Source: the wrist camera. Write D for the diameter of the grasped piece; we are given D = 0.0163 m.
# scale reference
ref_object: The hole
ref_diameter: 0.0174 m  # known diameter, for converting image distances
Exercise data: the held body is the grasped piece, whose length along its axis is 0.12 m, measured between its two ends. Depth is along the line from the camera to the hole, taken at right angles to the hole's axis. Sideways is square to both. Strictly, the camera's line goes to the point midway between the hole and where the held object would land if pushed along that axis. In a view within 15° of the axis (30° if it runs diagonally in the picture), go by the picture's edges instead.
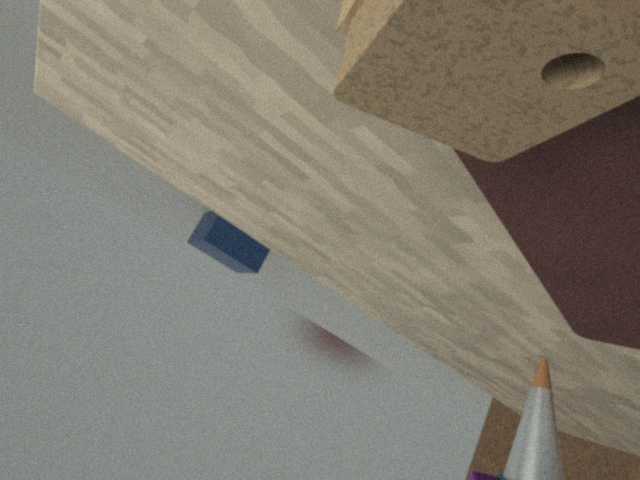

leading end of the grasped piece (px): (544, 358)
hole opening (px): (572, 71)
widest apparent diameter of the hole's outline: 65 px
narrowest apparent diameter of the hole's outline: 35 px
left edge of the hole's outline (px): (540, 73)
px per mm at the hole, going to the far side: 2.1
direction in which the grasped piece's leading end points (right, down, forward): [0.20, -0.95, 0.24]
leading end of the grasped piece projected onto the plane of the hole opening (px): (573, 73)
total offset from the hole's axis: 0.8 mm
